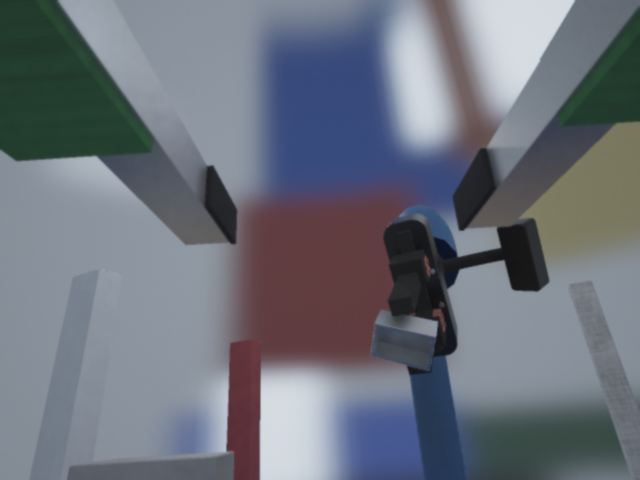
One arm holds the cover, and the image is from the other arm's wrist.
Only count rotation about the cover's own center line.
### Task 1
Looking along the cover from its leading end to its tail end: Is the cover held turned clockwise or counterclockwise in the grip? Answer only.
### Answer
clockwise
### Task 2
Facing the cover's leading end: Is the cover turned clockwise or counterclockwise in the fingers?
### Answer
clockwise
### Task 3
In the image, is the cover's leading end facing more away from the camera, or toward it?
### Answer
toward
